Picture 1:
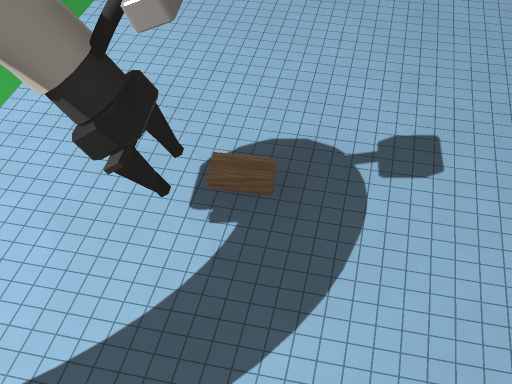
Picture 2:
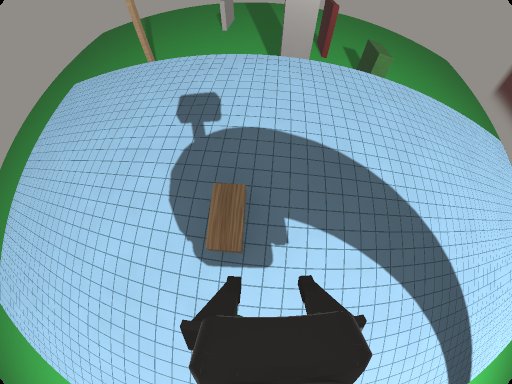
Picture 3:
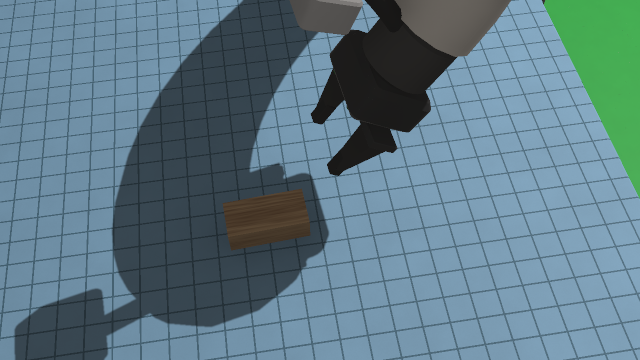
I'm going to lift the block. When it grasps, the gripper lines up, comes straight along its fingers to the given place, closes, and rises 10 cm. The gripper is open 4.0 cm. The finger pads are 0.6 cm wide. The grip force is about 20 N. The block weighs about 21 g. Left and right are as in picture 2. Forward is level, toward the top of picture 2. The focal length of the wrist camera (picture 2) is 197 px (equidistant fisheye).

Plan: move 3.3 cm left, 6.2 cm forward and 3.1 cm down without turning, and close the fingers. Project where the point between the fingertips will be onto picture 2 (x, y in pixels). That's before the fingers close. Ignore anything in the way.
(230, 211)

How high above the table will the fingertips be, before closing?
0.7 cm

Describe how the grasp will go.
It's held firmly, and lifts cleanly.

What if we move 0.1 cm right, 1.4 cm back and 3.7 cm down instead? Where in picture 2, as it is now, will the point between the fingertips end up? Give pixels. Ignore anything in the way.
(268, 294)
